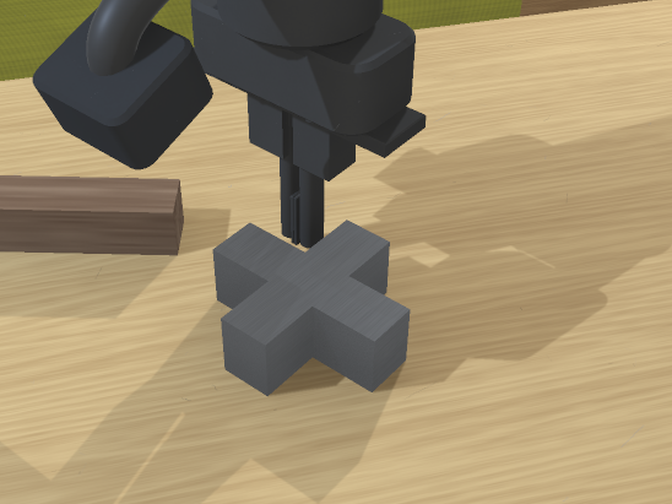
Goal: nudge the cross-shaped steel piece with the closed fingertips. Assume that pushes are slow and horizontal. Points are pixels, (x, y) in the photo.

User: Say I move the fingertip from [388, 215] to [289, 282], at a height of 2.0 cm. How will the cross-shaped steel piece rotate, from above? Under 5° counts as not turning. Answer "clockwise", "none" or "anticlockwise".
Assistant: anticlockwise
